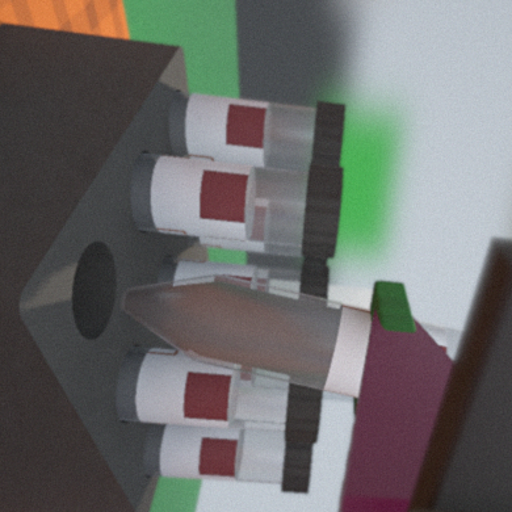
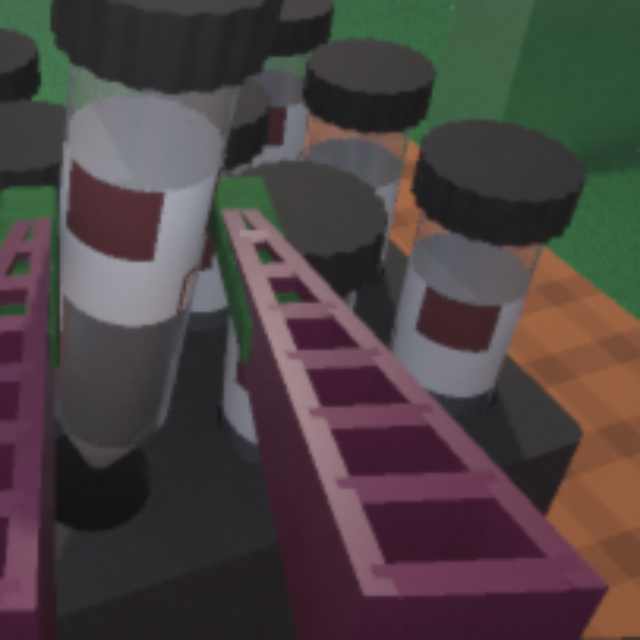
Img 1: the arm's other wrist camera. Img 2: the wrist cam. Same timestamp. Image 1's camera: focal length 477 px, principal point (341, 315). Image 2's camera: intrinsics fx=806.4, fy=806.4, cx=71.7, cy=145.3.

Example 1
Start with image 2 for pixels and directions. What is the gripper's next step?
Swing the held sample tube's rear end 6.2 degrees to the left and 4.4 degrees away from the viewer, pivoting on its tip. Shift the held sample tube 1.7 mm to the left. Then push it straight in.

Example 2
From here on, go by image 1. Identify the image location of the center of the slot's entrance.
(96, 290)

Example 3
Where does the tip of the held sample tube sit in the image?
(125, 299)

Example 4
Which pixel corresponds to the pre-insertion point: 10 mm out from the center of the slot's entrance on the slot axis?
(134, 294)

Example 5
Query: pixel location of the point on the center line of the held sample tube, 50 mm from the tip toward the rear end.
(304, 339)

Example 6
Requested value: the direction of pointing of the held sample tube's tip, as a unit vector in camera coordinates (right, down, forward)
[-0.97, -0.22, -0.07]

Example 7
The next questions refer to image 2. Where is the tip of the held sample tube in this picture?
(98, 455)

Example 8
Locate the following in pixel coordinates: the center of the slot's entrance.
(92, 476)

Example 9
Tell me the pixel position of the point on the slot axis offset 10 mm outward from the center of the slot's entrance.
(91, 448)

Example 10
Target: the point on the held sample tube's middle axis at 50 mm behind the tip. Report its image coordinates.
(121, 301)

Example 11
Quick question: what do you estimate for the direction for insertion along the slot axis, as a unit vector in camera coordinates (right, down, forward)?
[0.05, 0.84, 0.54]

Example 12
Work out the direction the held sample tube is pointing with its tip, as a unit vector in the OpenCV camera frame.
[-0.06, 0.80, 0.60]

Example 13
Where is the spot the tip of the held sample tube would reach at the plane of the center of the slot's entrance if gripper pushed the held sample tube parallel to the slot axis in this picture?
(100, 477)

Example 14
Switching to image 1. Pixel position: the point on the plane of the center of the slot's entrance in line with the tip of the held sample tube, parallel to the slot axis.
(96, 296)
